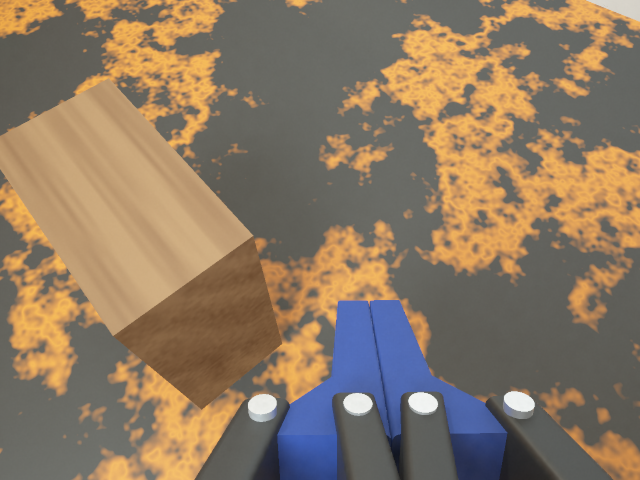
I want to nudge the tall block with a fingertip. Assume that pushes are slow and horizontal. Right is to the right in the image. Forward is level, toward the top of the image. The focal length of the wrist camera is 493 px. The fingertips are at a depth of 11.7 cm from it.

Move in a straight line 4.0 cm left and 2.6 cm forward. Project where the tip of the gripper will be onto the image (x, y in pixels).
(209, 238)

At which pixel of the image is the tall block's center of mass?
(160, 262)

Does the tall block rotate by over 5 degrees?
Yes.

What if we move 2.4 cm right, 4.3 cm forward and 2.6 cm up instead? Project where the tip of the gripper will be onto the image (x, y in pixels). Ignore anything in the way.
(468, 117)

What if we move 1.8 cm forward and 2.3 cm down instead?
(359, 301)
